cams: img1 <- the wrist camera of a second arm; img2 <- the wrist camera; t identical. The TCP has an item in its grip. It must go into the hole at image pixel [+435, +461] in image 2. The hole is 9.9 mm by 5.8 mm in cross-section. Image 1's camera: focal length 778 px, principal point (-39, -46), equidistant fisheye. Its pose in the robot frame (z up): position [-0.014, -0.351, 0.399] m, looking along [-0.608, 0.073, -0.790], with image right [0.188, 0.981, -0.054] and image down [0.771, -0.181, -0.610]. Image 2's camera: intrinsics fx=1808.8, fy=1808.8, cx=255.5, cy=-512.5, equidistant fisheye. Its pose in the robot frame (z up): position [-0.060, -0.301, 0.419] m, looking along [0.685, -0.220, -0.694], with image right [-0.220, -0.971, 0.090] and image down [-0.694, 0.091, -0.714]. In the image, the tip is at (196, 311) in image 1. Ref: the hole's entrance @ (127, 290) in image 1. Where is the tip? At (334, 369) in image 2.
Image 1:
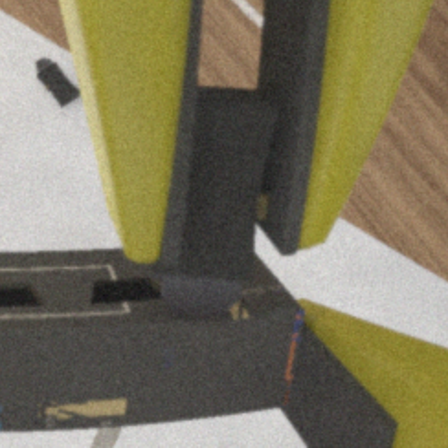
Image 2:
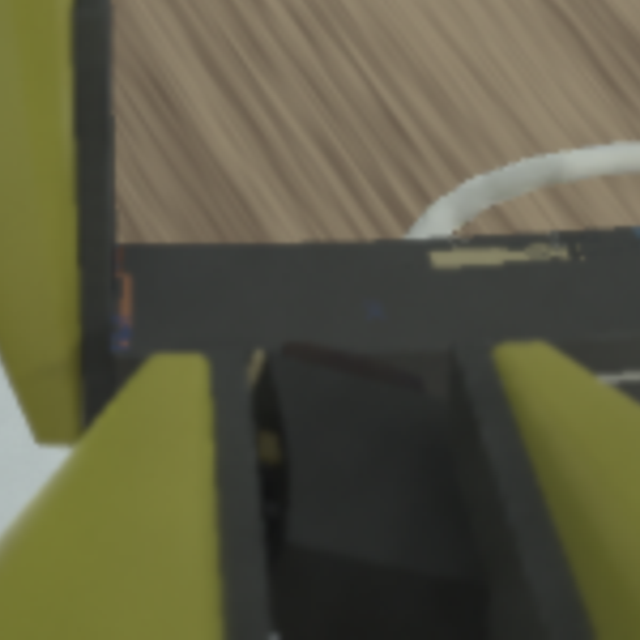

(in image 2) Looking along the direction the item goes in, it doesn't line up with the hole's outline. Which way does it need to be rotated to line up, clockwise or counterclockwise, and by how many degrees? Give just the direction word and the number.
counterclockwise 19
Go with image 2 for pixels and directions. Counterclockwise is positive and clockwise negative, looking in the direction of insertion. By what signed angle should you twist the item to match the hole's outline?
+19°
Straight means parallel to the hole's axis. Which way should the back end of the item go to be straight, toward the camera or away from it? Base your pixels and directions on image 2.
Away from the camera, by 4°.
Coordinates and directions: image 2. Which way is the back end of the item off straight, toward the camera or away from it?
Toward the camera, by 4°.
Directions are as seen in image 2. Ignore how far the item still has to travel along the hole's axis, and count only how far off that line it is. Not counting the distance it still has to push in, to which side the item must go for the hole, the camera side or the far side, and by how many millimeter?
To the far side, 10 mm.
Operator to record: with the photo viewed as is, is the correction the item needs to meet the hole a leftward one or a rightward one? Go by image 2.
Rightward
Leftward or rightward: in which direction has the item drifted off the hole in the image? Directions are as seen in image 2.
Leftward
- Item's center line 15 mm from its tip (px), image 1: (212, 205)
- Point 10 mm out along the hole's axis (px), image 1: (132, 222)
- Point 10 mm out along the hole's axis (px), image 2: (456, 545)
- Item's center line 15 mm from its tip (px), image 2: (355, 483)
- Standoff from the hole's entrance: 1 mm
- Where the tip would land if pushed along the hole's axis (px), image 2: (333, 364)
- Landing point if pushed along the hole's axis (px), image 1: (196, 316)
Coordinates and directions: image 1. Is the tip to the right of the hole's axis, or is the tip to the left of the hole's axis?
Right
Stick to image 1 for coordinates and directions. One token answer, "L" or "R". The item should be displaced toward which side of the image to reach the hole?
L
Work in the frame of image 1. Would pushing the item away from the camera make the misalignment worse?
No
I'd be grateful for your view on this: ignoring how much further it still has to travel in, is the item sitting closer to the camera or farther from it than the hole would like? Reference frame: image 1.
closer
